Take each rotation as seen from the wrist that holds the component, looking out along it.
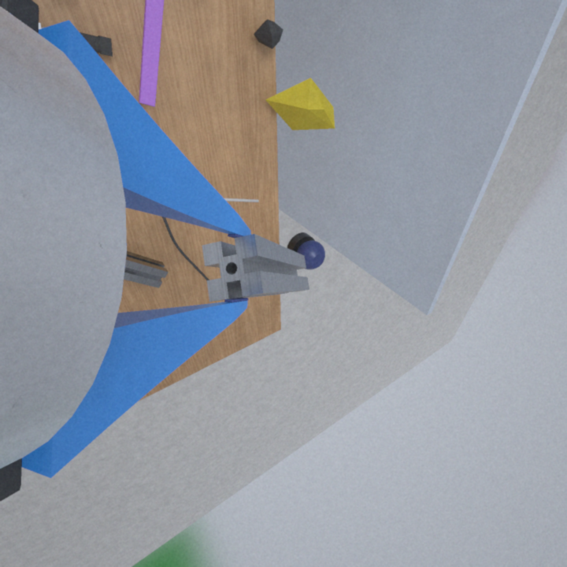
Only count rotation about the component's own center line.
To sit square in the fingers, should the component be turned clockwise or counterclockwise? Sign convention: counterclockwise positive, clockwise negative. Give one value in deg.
-12
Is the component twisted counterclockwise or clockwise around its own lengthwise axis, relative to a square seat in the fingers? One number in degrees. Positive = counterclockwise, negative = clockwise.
12
